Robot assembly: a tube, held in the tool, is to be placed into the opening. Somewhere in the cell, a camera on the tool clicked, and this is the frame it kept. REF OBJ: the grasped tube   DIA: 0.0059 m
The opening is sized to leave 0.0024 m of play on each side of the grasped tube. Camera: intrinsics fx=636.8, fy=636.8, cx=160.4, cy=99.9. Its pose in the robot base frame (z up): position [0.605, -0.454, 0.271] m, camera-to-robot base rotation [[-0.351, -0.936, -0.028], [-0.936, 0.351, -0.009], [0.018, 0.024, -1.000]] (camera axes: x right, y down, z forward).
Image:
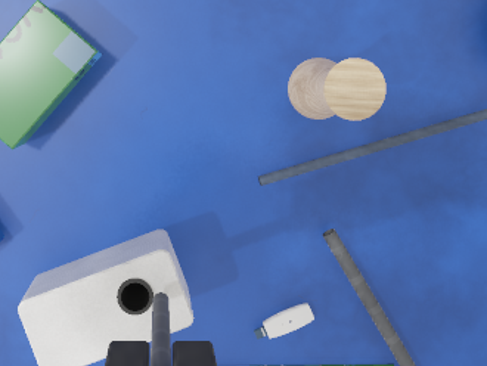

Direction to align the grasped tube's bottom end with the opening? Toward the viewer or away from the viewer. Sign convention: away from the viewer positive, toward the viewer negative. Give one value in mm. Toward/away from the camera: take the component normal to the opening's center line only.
0.6
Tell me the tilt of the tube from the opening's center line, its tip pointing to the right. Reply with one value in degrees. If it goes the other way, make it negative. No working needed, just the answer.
1
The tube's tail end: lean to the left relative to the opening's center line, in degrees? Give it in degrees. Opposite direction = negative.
1
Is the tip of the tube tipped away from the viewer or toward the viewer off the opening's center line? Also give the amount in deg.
Away, 1°
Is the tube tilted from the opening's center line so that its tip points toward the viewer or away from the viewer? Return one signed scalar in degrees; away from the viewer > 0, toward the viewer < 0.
1
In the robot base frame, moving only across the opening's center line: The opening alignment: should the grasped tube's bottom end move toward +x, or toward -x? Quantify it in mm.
+x, 2.8 mm
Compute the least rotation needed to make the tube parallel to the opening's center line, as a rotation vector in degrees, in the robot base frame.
[0, -2, 0]
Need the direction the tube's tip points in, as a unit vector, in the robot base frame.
[-0.03, -0.01, -1.00]
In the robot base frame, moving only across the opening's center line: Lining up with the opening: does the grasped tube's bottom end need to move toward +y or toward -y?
+y
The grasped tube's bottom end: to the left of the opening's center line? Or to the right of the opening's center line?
Right
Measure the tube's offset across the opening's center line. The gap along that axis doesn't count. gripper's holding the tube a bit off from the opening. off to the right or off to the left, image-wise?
to the right
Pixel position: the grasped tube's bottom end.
[160, 300]
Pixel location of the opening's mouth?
[135, 297]
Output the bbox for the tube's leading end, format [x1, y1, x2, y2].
[152, 292, 168, 308]
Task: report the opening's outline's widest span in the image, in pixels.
29 px
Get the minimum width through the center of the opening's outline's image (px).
28 px
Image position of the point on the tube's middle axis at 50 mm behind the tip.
[160, 355]
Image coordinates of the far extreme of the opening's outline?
[135, 311]
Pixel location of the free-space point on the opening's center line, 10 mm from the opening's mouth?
[134, 306]
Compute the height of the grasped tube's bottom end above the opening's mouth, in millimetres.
5.4 mm
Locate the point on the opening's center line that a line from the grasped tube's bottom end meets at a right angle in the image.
[134, 302]
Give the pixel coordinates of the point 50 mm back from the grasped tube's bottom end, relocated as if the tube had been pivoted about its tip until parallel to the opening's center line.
[164, 359]
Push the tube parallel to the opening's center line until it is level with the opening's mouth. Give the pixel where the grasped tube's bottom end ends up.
[160, 295]
